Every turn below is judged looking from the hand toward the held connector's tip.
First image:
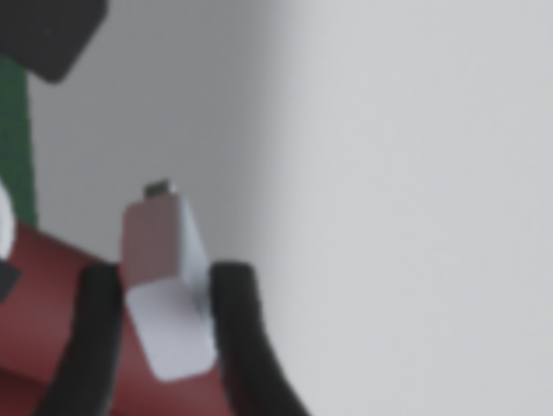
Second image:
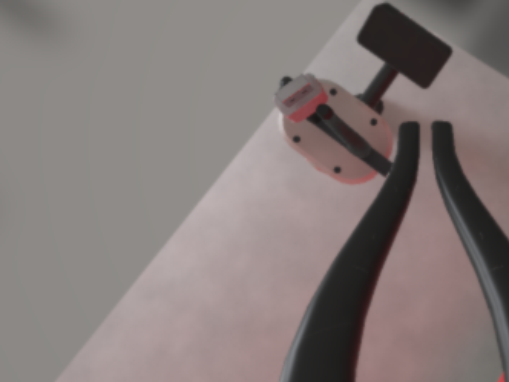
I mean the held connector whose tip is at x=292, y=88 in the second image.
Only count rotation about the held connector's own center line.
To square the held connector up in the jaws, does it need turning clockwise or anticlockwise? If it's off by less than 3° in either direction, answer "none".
clockwise
